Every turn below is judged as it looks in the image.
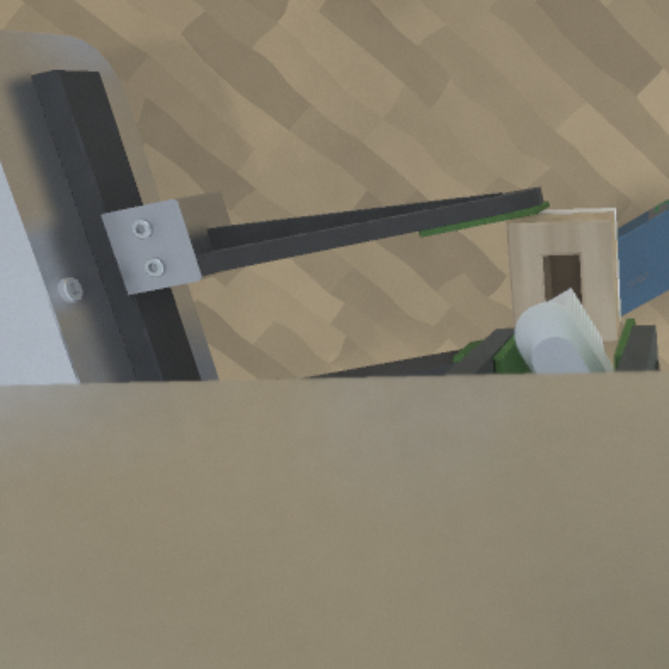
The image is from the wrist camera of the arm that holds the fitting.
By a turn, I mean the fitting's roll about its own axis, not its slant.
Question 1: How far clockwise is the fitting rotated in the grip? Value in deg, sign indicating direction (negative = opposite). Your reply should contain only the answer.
-28

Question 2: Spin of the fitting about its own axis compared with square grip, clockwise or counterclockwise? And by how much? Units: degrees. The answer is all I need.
Counterclockwise, 28°
